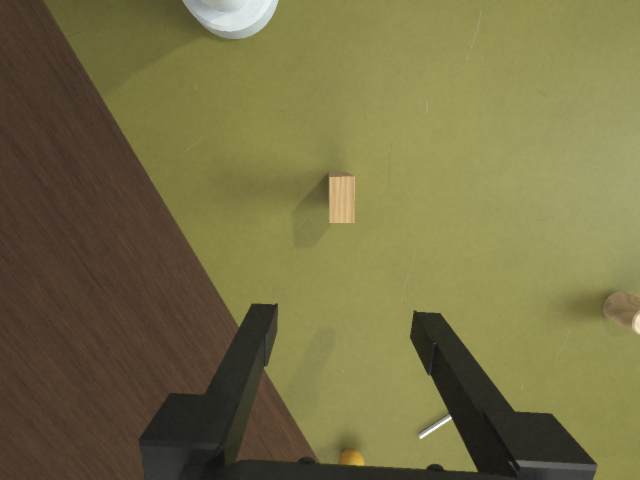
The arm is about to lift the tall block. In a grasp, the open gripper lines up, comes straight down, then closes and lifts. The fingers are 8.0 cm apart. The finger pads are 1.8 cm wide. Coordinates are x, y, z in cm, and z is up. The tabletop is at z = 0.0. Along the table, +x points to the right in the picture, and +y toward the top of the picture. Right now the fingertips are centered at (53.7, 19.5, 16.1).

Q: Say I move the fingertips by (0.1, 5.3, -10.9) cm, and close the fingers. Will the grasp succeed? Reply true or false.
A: true

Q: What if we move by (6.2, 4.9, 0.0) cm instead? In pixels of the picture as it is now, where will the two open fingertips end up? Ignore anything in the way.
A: (386, 237) and (532, 245)

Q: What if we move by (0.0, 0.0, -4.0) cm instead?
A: (286, 288) and (395, 294)

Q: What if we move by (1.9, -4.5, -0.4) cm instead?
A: (309, 375) and (433, 382)

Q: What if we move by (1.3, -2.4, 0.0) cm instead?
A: (300, 352) and (429, 359)

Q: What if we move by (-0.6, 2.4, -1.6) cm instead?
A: (270, 269) and (397, 276)

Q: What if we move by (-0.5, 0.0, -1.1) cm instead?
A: (272, 307) and (398, 314)

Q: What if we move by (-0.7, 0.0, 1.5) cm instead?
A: (260, 331) and (407, 339)

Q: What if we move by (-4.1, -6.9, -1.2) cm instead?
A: (226, 395) and (339, 401)
